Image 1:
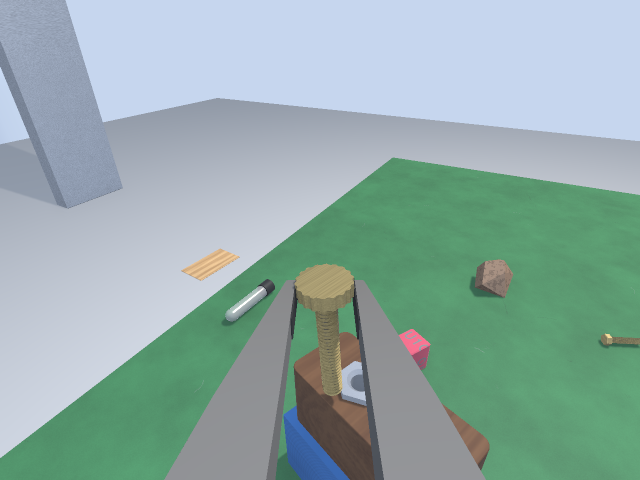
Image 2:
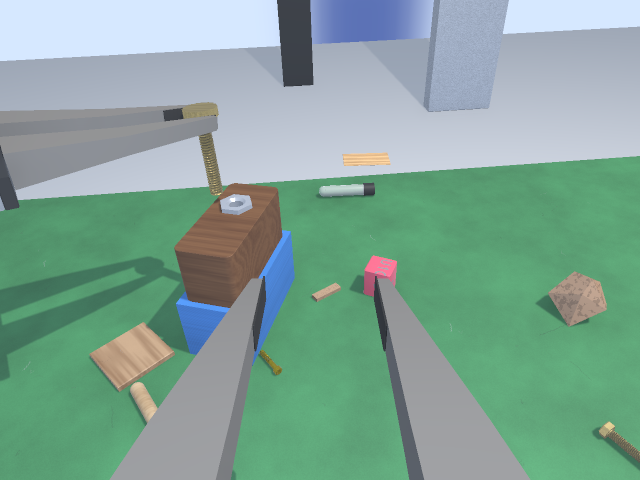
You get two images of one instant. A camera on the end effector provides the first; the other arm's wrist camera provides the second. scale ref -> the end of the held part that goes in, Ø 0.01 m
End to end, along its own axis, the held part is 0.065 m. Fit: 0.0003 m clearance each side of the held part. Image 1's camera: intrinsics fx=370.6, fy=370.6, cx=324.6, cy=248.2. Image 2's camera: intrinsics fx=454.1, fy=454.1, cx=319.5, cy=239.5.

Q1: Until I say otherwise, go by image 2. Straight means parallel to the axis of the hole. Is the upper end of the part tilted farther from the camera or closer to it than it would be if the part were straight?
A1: farther
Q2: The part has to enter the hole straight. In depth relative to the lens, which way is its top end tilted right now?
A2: Away from the lens
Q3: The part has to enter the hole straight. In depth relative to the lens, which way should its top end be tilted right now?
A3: Toward the lens
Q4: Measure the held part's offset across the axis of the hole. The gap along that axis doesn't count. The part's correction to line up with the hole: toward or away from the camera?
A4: Toward
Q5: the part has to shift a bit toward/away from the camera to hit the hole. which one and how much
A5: toward, 11.2 mm
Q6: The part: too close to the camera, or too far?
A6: Too far
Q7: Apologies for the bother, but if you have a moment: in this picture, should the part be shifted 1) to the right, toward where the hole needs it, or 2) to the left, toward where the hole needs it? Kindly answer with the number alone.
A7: 1
